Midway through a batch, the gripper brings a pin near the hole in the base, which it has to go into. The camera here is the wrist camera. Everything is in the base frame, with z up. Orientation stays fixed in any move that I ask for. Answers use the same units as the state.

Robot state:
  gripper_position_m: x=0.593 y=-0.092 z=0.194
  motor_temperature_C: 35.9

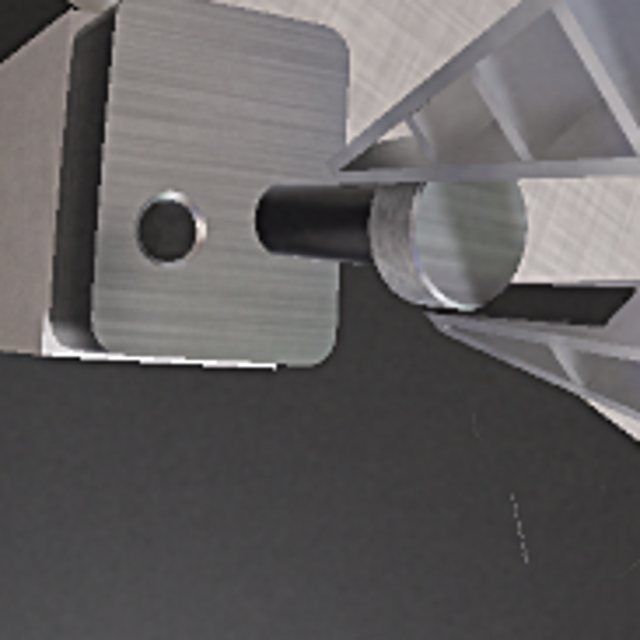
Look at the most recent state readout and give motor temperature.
35.9 C
